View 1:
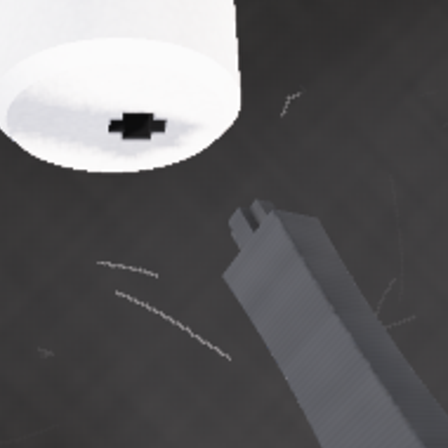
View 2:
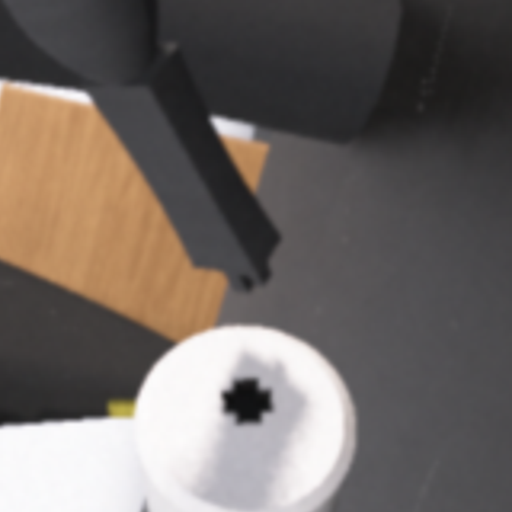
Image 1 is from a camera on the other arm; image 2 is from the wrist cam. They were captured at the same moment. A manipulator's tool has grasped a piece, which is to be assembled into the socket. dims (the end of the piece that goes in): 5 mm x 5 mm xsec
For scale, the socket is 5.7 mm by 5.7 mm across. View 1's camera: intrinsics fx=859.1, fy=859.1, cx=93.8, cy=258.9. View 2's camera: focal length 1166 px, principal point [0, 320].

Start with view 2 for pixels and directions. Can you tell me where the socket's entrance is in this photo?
[247, 401]

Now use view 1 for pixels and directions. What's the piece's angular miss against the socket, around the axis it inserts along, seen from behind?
30 degrees clockwise

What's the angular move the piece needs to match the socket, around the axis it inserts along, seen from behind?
30 degrees counterclockwise

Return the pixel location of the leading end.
[250, 217]

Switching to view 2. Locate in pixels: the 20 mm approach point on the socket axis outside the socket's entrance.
[251, 331]

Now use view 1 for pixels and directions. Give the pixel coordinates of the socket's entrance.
[137, 126]

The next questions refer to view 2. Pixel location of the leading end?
[251, 277]

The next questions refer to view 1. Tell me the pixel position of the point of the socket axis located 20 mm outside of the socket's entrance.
[141, 303]

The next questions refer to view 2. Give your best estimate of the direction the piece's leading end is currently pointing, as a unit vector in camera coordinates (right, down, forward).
[0.51, 0.62, 0.60]

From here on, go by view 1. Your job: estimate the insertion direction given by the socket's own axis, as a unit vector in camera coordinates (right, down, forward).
[0.00, -0.94, 0.34]

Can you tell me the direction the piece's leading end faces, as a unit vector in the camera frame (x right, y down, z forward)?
[-0.29, -0.70, 0.65]

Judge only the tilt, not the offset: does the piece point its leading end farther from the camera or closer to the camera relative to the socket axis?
Farther

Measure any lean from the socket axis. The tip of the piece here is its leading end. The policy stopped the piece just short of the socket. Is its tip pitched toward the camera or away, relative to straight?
Its tip is pitched away from the camera.

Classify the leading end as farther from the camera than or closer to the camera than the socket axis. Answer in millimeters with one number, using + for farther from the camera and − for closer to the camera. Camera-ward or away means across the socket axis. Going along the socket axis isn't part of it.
2.6

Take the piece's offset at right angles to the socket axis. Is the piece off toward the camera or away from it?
away

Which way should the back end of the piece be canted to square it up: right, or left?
It should be canted left.

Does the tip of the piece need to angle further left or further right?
Further right

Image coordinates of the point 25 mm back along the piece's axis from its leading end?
[369, 411]

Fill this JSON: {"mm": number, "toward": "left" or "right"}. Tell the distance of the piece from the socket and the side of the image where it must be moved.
{"mm": 11.5, "toward": "left"}

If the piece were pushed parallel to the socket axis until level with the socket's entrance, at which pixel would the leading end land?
[244, 130]

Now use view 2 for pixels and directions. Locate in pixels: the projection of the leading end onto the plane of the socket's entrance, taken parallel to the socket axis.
[249, 315]

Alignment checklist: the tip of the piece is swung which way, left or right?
right

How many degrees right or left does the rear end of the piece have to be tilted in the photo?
24° right.
